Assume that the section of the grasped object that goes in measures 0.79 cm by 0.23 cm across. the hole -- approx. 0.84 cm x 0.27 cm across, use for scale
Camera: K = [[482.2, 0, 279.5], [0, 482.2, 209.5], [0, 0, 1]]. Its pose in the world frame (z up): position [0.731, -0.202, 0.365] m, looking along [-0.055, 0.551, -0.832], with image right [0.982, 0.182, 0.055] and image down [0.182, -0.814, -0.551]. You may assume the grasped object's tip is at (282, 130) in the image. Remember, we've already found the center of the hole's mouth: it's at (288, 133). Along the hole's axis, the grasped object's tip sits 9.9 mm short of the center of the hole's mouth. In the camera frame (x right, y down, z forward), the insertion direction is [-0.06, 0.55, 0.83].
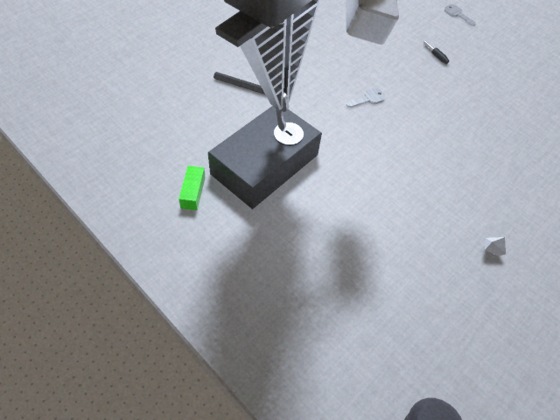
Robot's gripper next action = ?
Swing the grasped object's rear end 9° to the right and 3° toward the viewer, pivoting on its bottom. Move the grasped object 0.5 cm to the right and 0.7 cm away from the viewer. Then guide it straight in.
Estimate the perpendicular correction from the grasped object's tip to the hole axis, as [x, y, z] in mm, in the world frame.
[4.7, 7.5, 0.0]
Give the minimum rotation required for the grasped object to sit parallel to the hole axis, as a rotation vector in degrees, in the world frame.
[2, 10, 0]
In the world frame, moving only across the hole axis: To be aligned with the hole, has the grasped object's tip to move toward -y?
No
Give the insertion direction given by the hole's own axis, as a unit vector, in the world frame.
[0.00, 0.00, -1.00]
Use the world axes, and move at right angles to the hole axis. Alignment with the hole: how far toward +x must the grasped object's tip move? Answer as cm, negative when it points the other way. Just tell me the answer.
0.5
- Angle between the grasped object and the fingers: 7°
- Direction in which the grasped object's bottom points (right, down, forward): [0.10, 0.60, 0.79]
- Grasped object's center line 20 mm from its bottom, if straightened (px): (284, 114)
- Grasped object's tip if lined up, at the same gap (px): (289, 125)
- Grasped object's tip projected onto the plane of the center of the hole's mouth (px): (282, 138)
